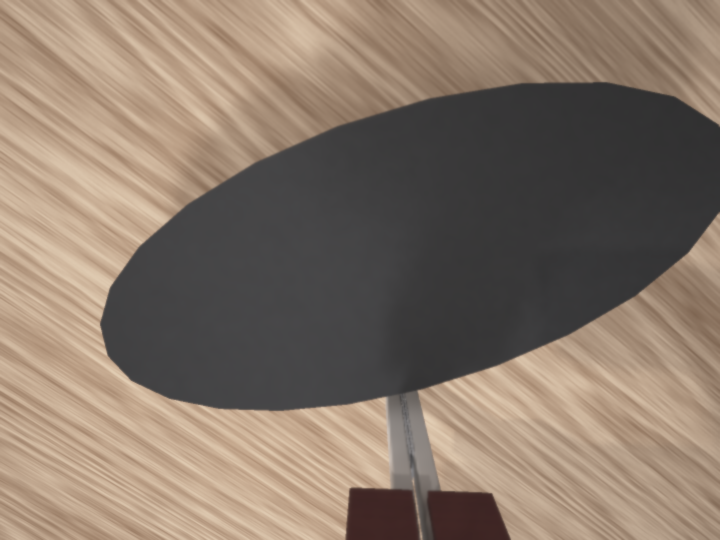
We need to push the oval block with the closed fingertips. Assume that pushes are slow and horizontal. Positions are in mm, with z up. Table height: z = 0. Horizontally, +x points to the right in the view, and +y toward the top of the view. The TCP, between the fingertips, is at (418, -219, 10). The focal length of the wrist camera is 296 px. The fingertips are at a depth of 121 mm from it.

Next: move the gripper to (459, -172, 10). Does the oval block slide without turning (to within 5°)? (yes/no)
no

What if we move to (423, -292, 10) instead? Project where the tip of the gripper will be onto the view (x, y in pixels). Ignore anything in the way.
(407, 532)
